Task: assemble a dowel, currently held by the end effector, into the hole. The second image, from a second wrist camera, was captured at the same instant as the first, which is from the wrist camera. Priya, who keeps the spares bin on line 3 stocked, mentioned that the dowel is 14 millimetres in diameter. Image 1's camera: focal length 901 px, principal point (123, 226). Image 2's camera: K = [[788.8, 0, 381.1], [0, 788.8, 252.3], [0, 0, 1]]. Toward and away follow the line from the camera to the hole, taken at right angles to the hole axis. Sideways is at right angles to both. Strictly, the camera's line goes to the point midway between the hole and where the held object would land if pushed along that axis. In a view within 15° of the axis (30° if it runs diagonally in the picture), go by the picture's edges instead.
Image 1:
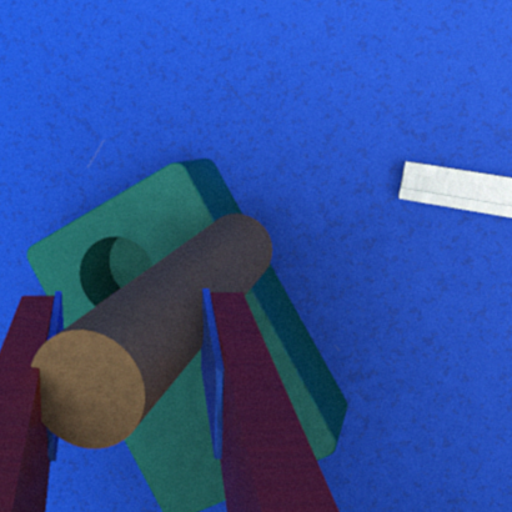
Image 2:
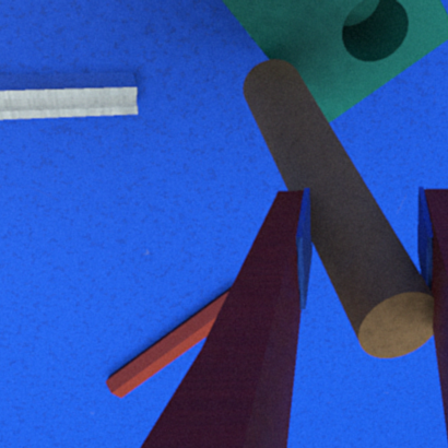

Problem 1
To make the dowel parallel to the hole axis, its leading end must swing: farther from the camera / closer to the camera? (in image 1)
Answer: farther
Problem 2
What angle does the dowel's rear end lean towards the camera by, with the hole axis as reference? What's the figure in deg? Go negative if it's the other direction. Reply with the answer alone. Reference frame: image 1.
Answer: -2
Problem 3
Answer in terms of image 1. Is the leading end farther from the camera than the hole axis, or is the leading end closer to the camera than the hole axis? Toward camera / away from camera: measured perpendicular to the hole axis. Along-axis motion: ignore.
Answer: closer
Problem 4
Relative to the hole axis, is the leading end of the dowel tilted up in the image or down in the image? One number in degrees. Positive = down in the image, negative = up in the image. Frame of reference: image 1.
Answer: -3
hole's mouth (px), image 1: (116, 275)
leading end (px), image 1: (237, 248)
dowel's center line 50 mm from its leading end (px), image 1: (167, 313)
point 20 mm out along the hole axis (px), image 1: (82, 291)
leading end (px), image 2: (272, 87)
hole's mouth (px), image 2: (375, 29)
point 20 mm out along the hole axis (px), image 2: (405, 70)
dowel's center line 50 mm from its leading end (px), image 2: (336, 207)
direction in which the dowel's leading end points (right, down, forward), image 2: [-0.34, -0.60, 0.72]
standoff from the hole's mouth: 5.2 mm
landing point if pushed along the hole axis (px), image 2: (267, 76)
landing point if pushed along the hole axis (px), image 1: (242, 245)
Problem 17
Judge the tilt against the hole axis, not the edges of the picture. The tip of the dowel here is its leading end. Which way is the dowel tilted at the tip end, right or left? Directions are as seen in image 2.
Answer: Left
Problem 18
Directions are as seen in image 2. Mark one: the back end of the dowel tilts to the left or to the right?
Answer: right
